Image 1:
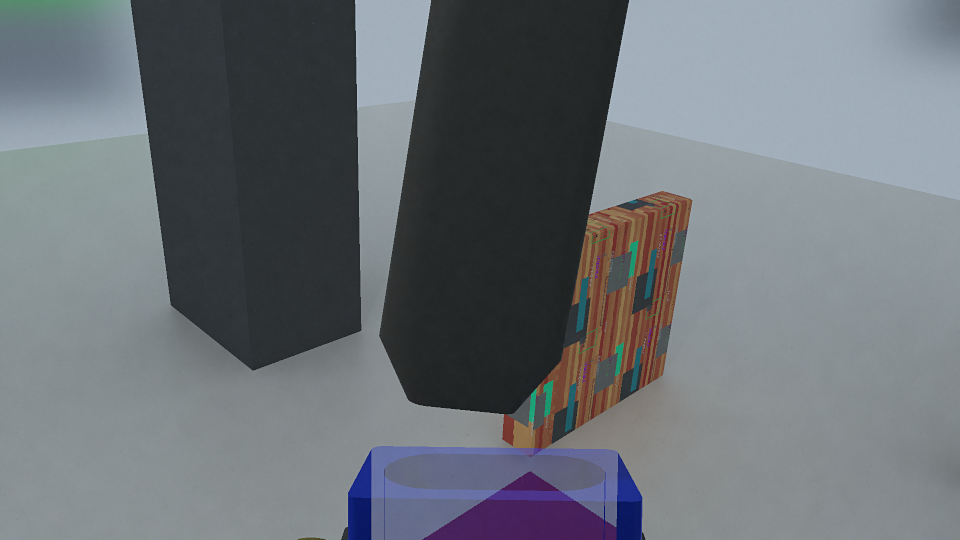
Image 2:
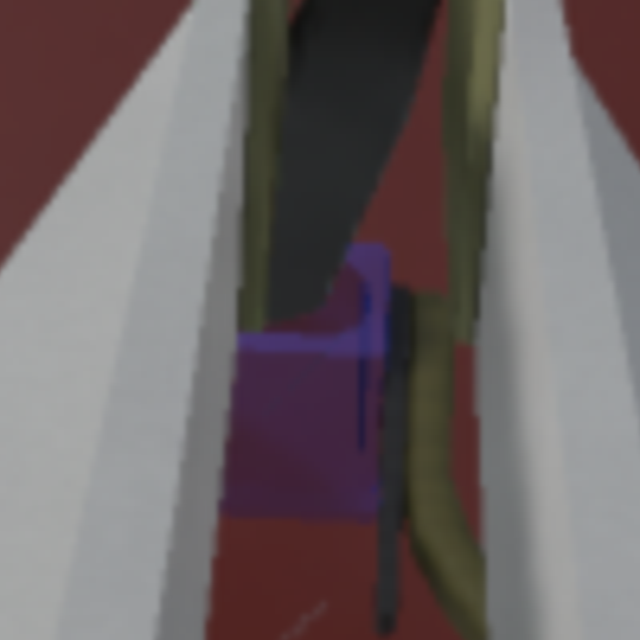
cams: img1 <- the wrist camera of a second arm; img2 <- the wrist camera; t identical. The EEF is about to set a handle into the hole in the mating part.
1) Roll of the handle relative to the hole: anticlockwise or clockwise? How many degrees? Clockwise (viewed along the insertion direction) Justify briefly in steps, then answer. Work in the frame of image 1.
Across its leading end, its midline runs from (407, 398) to (515, 409)
Matched to the hole, that would run from (407, 395) to (516, 413)
So it's rolled about 12° anticlockwise
Answer: 12 degrees anticlockwise
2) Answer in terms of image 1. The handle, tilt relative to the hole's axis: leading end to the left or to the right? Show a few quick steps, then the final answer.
Leading end at (462, 404)
20 mm back along its center line: (513, 105)
If it were straight, that would be at (464, 103)
The difference has a component of 49.0 px to the right
At about 15.43 px/mm, that's 49.0 / 15.43 = 3.2 mm
Its back end leans asin(3.2 / 20) = 9° that way, so its leading end points to the left
Answer: left
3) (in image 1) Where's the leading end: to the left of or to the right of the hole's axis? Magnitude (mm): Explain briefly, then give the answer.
Leading end at (462, 404), hole at (494, 471)
Gap along the axis ≈ 6.1 mm
Pushed straight in, it lands at (461, 493)
Its miss has a component of 32.8 px to the left
Scale that way ≈ 14.08 px/mm
Offset = 32.8 / 14.08 = 2.3 mm
Answer: 2.3 mm left
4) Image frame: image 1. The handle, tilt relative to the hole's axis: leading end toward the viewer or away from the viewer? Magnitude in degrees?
4 degrees away
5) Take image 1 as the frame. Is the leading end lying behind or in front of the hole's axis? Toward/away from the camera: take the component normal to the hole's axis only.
in front
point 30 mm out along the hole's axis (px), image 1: (498, 59)
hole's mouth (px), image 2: (282, 295)
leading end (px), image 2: (253, 311)
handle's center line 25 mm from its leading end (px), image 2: (294, 205)
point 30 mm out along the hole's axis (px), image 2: (277, 143)
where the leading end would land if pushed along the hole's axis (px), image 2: (255, 339)
